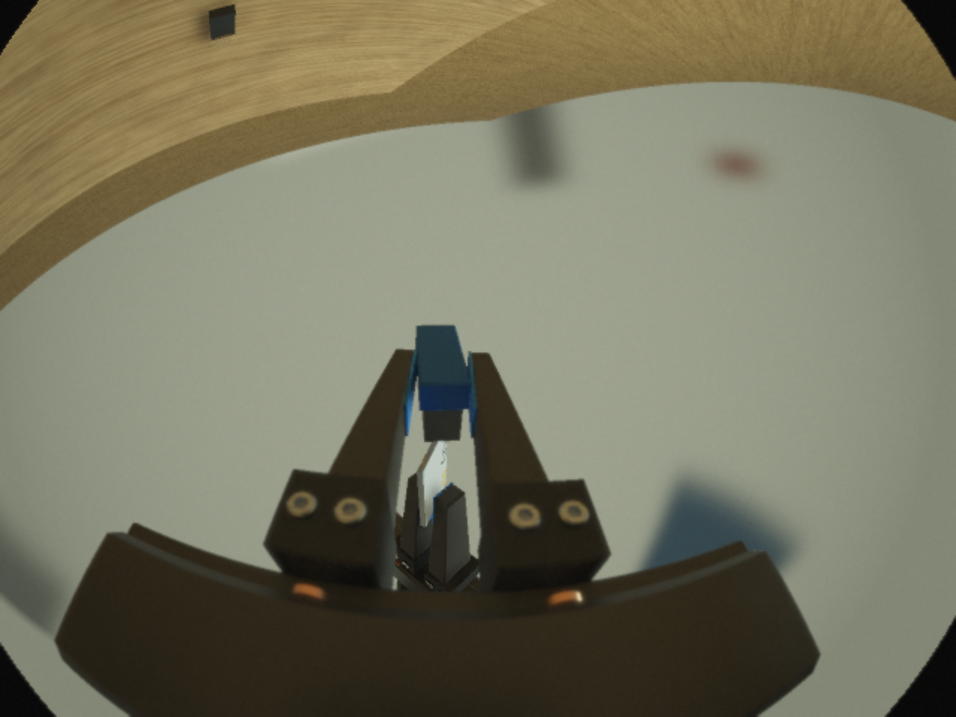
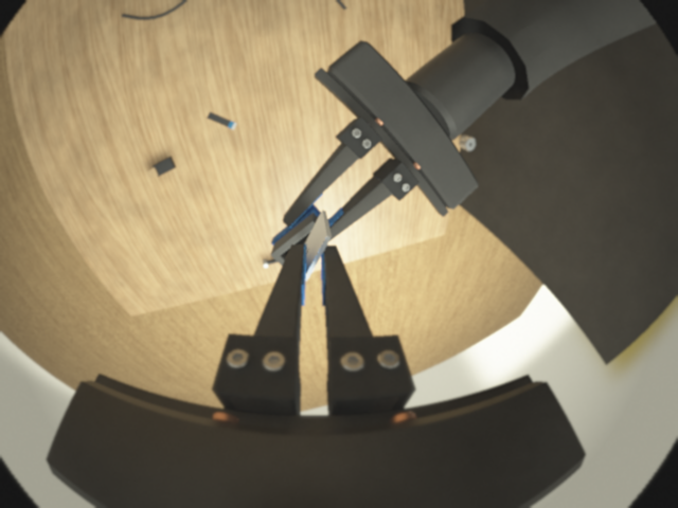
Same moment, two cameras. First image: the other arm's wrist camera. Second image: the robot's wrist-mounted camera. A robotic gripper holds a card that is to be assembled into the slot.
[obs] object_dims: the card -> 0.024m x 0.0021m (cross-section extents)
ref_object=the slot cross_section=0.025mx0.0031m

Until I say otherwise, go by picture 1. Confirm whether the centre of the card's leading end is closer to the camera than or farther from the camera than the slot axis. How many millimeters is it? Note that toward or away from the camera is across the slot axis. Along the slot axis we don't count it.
15.5 mm closer

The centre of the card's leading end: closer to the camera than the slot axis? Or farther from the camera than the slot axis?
Closer

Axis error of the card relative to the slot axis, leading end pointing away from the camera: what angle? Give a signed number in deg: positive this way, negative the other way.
2

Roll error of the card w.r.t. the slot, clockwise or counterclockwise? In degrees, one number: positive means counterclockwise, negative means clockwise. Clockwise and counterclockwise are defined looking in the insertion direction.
24

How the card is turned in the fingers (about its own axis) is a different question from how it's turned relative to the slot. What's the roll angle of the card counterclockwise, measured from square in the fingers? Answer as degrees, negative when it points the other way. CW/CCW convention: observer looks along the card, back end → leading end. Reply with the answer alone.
-24
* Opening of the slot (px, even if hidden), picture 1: (437, 407)
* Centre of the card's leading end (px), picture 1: (433, 445)
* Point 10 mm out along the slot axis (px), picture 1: (436, 428)
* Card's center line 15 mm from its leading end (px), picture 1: (433, 475)
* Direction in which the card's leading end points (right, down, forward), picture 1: [0.06, -0.88, -0.47]
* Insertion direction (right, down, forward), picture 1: [0.08, -0.86, -0.50]
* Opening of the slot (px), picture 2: (297, 245)
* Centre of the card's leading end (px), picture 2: (314, 229)
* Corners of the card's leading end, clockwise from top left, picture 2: (322, 209), (326, 211), (306, 247), (303, 246)
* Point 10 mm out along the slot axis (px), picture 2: (296, 254)
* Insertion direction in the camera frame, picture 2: [-0.06, -0.48, 0.88]
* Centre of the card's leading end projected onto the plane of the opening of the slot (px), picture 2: (314, 226)
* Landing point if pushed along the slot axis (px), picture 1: (433, 438)
